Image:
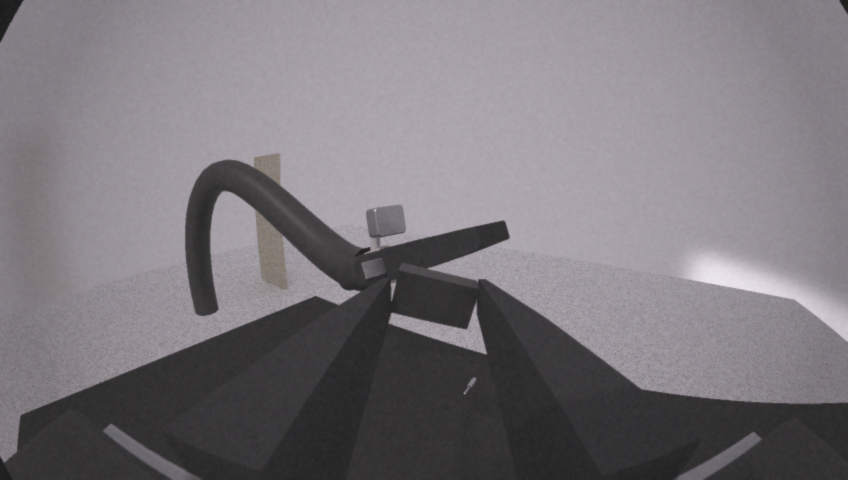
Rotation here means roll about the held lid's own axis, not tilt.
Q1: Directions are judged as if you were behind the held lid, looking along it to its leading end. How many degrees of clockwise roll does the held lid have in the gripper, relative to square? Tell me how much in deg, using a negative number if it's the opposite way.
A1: 13
